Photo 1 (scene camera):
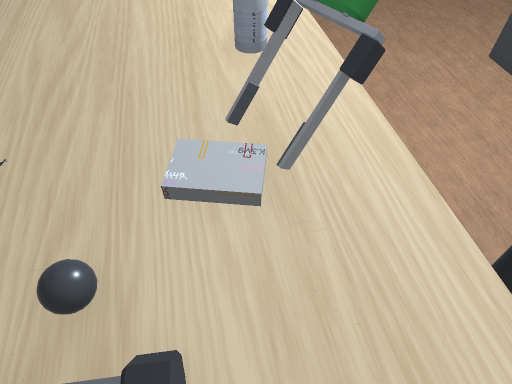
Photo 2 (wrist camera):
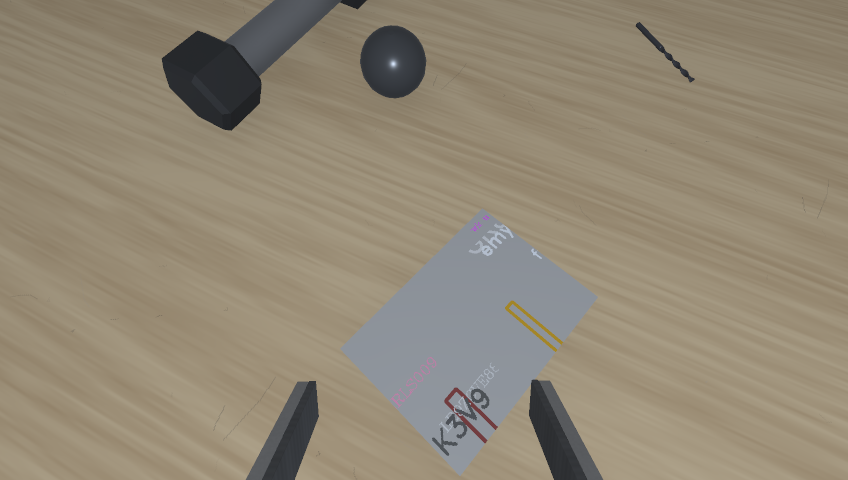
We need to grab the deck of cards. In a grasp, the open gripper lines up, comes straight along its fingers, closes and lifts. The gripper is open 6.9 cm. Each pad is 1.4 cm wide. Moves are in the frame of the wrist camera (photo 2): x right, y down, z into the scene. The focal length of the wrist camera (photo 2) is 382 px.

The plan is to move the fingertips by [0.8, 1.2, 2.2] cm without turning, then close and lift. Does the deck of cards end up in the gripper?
No.

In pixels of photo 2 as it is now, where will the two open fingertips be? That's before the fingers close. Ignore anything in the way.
[355, 404] and [535, 404]

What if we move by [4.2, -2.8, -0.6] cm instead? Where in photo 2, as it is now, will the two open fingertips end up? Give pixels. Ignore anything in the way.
[447, 315] and [669, 314]

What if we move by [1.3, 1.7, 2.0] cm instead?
[367, 421] and [550, 420]
